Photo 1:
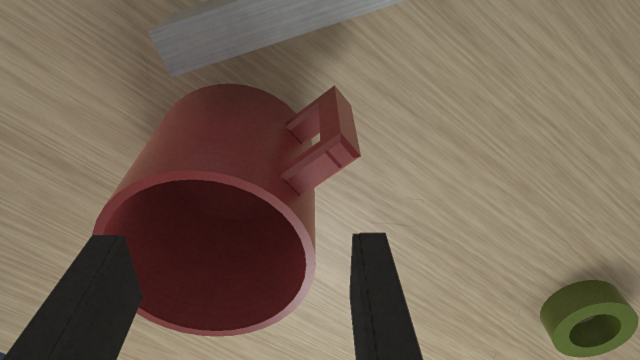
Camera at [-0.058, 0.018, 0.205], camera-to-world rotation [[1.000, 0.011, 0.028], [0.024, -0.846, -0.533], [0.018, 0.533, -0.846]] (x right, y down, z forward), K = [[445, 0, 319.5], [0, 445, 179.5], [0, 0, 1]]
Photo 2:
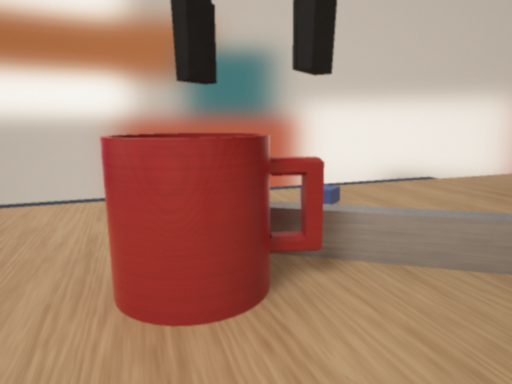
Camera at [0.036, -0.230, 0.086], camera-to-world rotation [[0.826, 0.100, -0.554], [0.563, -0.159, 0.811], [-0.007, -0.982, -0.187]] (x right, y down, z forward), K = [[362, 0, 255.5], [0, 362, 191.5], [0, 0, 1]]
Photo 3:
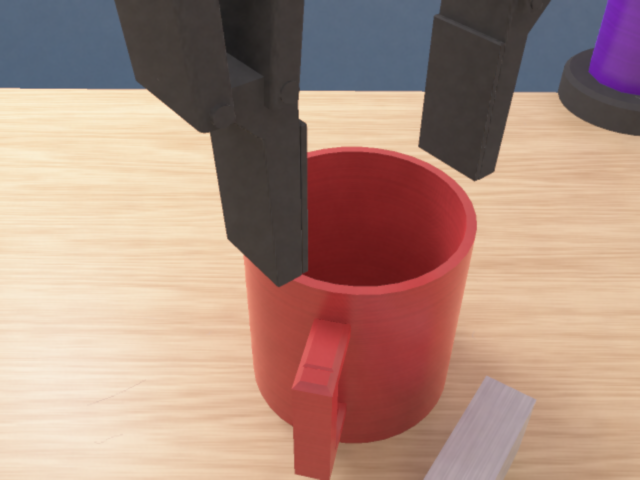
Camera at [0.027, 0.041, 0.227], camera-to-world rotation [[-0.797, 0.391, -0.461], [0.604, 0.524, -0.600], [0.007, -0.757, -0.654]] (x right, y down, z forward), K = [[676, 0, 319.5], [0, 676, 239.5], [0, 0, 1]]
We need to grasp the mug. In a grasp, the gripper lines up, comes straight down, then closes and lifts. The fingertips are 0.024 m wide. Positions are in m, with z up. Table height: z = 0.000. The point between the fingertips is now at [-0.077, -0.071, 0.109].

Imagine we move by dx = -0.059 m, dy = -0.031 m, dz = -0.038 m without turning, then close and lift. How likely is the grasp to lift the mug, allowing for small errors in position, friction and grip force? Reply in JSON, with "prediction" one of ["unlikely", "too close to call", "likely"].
{"prediction": "likely"}
